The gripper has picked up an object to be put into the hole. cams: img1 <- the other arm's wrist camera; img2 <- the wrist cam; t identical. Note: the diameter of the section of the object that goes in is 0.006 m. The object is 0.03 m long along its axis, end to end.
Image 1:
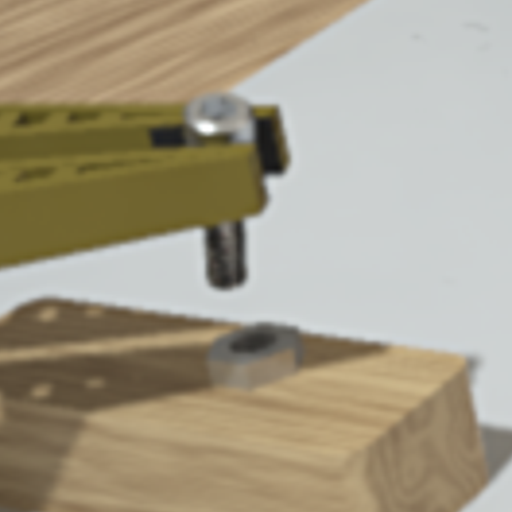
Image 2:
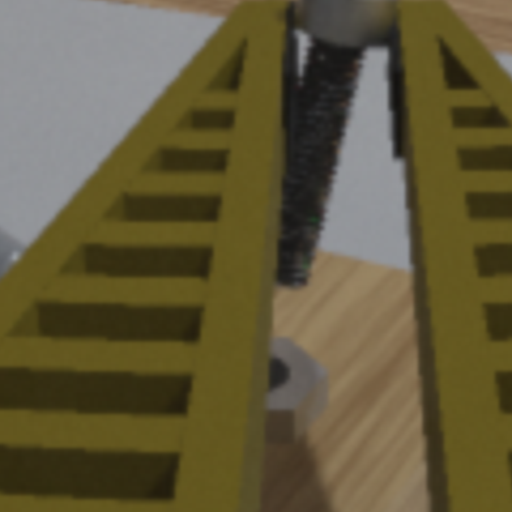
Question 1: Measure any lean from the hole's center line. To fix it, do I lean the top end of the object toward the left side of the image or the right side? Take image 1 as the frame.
Left side

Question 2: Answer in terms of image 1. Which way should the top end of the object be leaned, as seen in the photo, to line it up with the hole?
Left

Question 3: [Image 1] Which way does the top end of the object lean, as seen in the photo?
Right

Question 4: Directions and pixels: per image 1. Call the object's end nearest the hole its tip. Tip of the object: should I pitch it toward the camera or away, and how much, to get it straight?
Toward, 18°

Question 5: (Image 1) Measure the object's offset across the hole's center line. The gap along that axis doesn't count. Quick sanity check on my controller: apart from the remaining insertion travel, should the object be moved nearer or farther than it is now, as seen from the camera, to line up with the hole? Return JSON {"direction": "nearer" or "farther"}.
{"direction": "farther"}

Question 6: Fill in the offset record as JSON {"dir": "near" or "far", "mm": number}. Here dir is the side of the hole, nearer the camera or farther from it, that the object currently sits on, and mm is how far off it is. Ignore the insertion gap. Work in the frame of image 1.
{"dir": "near", "mm": 2.3}

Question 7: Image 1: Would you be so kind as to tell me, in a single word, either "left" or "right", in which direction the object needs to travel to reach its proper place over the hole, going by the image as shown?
right

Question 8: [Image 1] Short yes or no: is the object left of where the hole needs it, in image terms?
Yes
